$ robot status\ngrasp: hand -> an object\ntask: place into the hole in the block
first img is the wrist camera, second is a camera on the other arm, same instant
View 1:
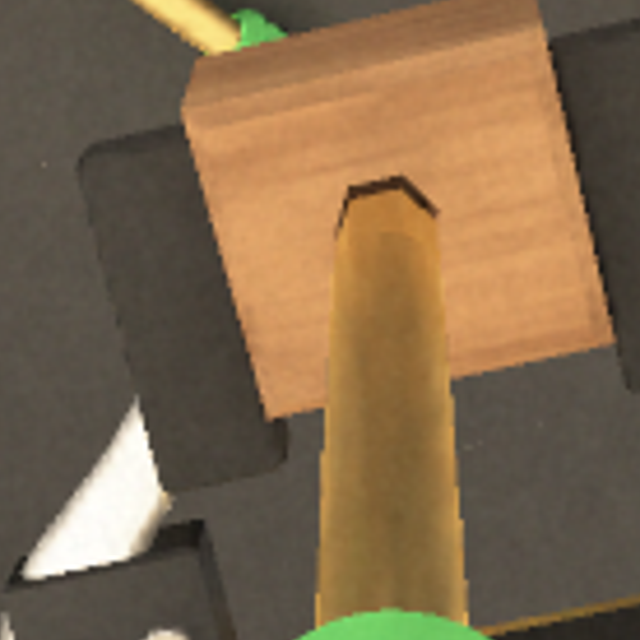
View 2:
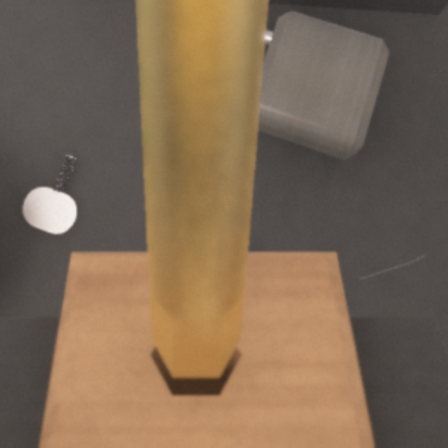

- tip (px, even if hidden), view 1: (386, 233)
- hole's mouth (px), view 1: (386, 224)
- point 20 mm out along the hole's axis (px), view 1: (385, 326)
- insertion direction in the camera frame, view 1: [0.00, -0.30, 0.95]
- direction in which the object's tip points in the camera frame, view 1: [0.00, -0.30, 0.95]
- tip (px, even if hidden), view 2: (196, 342)
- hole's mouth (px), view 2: (195, 354)
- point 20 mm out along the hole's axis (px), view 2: (196, 213)
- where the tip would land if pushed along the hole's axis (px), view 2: (196, 354)
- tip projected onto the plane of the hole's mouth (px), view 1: (386, 223)

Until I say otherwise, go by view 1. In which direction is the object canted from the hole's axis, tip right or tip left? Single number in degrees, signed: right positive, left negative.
0

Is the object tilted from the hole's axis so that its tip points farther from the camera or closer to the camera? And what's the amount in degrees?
0°
